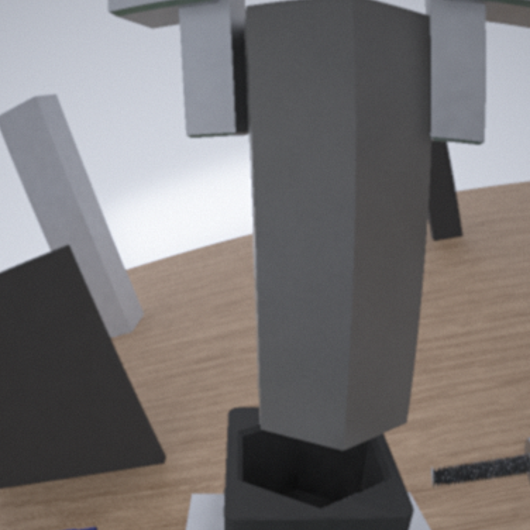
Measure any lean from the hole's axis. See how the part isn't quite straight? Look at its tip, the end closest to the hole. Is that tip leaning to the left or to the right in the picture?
Right

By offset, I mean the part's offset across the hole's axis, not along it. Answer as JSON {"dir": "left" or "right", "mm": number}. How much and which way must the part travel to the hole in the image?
{"dir": "left", "mm": 2.7}
